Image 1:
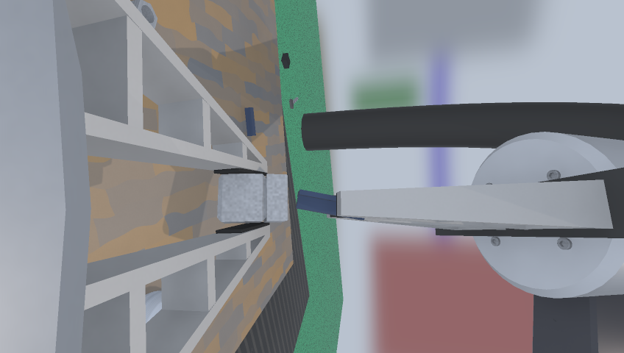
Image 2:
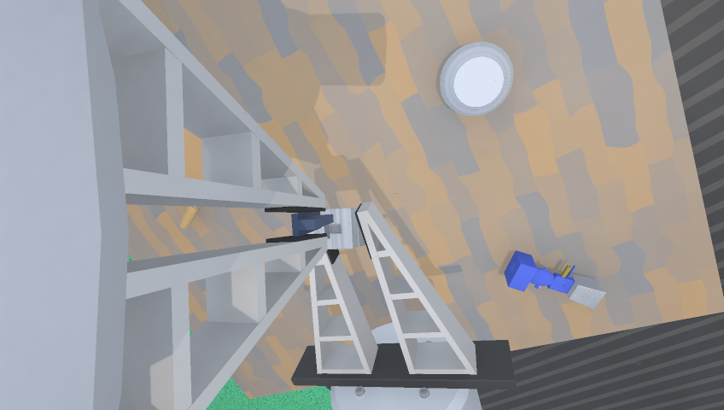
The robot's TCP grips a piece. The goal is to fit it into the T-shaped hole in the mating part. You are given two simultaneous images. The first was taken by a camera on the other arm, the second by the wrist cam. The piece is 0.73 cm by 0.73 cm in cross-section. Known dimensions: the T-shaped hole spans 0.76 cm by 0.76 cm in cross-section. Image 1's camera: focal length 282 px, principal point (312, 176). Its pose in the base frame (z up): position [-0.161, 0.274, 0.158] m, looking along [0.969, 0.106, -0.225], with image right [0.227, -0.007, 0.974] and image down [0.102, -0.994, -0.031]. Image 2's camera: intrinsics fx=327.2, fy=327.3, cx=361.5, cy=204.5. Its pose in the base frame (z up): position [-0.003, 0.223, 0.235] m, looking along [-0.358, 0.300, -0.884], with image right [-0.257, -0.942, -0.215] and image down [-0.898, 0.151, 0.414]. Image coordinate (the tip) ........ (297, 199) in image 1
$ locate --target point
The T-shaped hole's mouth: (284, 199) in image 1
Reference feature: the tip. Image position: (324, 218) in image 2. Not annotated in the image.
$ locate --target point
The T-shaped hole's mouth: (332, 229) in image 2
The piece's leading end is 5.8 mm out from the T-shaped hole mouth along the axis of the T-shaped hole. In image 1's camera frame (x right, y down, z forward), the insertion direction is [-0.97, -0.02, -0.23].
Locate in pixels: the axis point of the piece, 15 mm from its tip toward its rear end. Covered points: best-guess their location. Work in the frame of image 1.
(333, 205)
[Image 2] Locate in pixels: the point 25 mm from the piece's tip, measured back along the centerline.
(306, 224)
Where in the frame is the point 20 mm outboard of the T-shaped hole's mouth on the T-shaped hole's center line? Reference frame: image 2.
(309, 231)
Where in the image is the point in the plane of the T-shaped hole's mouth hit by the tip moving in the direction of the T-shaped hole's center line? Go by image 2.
(330, 218)
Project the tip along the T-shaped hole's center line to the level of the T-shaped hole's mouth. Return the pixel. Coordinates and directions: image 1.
(283, 199)
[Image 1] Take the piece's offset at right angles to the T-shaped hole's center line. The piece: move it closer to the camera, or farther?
Closer
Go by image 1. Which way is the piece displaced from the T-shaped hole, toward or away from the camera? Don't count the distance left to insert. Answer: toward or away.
away
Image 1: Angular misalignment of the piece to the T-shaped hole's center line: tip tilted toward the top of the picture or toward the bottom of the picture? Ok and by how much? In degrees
up, 10 deg
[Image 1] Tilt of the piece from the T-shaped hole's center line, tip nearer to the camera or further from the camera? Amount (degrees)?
further, 5 deg
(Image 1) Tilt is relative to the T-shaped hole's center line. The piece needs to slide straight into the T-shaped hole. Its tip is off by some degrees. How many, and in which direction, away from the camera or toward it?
5 degrees, away from the camera.
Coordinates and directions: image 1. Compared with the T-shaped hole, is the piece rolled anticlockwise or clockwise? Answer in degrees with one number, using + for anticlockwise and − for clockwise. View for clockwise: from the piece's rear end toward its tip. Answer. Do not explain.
0
